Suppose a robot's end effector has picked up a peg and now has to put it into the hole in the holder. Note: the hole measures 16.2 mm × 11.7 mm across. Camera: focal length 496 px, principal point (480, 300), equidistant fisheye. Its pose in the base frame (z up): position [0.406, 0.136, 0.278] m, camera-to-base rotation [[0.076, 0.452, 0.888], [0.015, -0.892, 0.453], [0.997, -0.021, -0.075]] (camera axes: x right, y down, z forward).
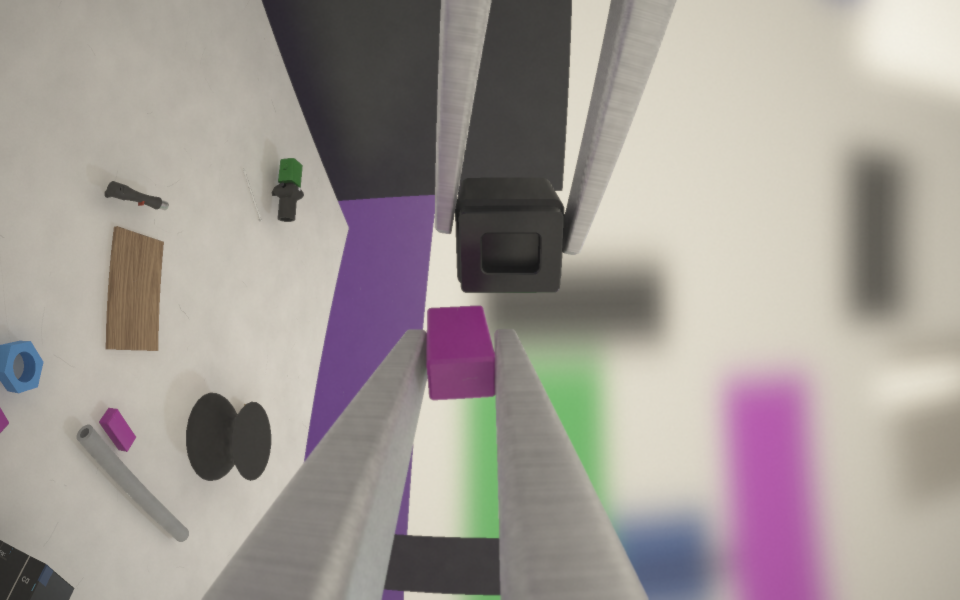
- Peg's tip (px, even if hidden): (455, 323)
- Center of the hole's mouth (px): (511, 253)
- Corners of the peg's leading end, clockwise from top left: (429, 309), (480, 306), (480, 336), (431, 339)
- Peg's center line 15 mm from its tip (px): (458, 350)
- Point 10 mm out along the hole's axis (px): (512, 267)
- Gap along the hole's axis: 14 mm
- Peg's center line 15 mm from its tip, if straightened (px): (452, 353)
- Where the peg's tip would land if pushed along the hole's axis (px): (458, 299)
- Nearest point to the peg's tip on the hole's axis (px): (513, 273)

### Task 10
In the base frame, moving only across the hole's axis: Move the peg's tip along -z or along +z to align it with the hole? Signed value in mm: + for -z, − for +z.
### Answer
-16

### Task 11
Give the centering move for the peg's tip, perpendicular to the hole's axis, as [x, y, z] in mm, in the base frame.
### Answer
[-10.1, 8.7, 15.5]

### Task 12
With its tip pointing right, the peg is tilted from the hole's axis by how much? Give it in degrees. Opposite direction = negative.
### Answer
-6

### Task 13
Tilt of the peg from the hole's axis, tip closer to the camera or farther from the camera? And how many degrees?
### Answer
3° farther

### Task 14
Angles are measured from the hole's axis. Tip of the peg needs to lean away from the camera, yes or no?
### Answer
No

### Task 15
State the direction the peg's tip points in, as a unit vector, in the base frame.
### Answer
[0.64, 0.75, -0.15]

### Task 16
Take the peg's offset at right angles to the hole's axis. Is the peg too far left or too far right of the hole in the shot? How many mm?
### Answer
Left, 15 mm

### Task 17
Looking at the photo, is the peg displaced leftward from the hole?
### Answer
Yes

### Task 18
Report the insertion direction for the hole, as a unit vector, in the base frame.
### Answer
[0.61, 0.79, -0.05]

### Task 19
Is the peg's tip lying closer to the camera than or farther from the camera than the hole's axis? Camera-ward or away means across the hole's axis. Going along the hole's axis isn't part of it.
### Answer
Farther

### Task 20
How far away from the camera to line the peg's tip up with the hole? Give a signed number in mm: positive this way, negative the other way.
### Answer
-14
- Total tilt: 7°
